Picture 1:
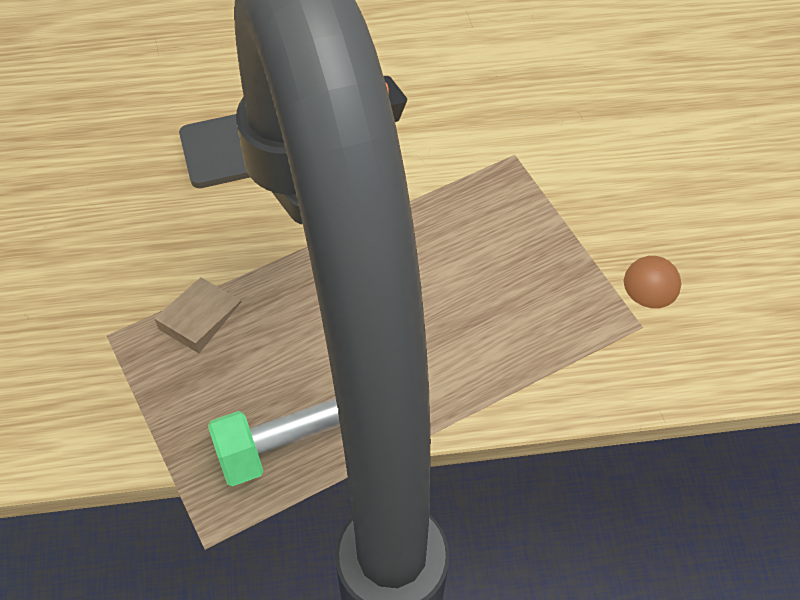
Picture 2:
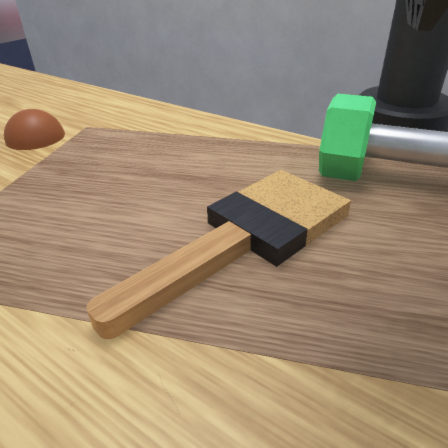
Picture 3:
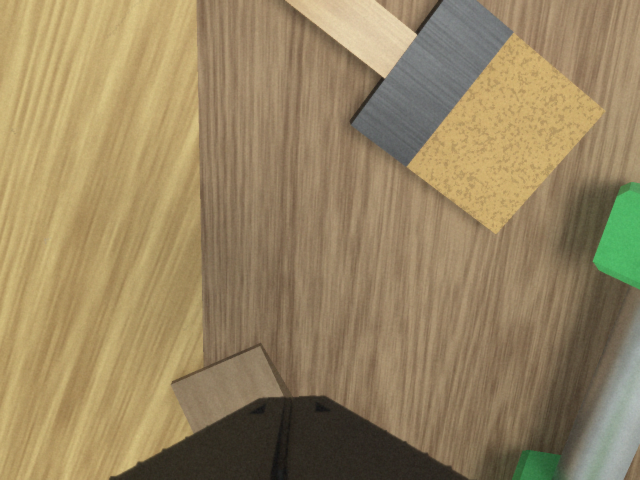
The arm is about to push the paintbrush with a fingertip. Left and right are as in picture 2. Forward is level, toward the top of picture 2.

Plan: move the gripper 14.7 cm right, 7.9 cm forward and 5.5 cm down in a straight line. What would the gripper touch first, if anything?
Nothing
